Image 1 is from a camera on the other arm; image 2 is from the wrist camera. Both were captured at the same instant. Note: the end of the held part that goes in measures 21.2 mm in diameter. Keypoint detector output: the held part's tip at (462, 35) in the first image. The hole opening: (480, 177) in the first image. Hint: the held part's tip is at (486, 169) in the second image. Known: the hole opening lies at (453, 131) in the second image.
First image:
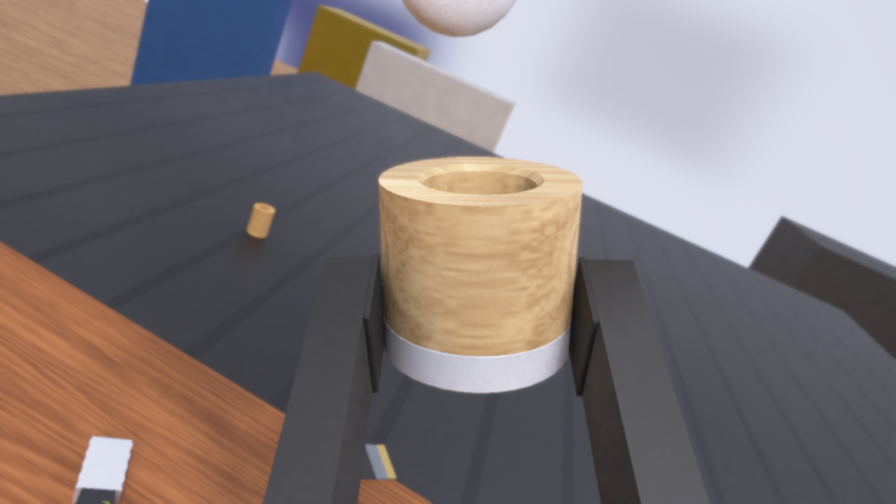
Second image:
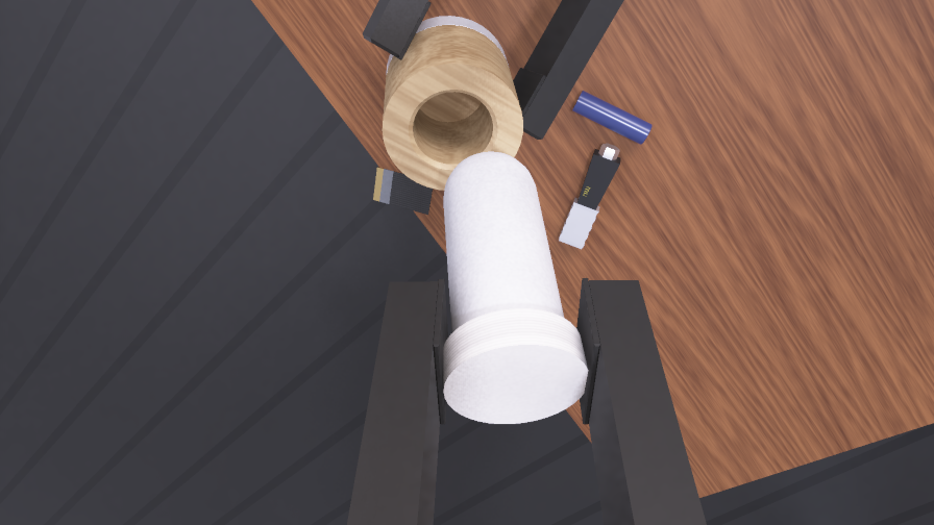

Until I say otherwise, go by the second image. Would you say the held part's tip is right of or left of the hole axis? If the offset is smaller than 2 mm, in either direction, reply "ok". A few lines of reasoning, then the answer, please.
Tip at (486, 169), hole at (453, 131)
Gap along the axis ≈ 25.5 mm
Pushed straight in, it lands at (477, 119)
Its miss has a component of 25.9 px right
Scale that way ≈ 3.73 px/mm
Offset = 25.9 / 3.73 = 6.9 mm
Answer: right

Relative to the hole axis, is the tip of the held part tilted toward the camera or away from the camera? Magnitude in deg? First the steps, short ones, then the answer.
If it were straight, the held part would be seen about 32° from end-on
It's seen about 39° from end-on
Its back end leans 39 - 32 = 7° away from the camera, so its tip points toward the camera
Answer: toward, 7 degrees

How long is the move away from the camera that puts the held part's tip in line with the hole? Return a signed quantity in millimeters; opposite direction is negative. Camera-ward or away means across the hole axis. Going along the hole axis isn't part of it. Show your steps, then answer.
The second image: tip at (486, 169), hole at (453, 131)
The first image: tip at (462, 35), hole at (480, 177)
Let g be the gap along the axis, d the offset away from the second image's camera, and s the offset to the right in the second image
s ≈ 6.9 mm
In the second image it looks 9.6 mm out along the axis: 0.47 g + 0.88 d - 0.04 s = 9.6
In the first image it looks 23.2 mm out along the axis: 0.97 g + 0.18 d - 0.16 s = 23.2
Solving: g = 25.5 mm, d = -2.4 mm
Answer: 2.4

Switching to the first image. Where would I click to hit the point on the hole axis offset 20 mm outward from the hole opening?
(482, 67)

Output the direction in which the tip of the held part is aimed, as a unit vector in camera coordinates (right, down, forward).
[0.07, 0.97, 0.25]

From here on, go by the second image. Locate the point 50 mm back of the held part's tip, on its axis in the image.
(510, 341)

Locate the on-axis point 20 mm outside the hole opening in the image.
(457, 170)

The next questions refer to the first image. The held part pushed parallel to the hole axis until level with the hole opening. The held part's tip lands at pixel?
(460, 186)
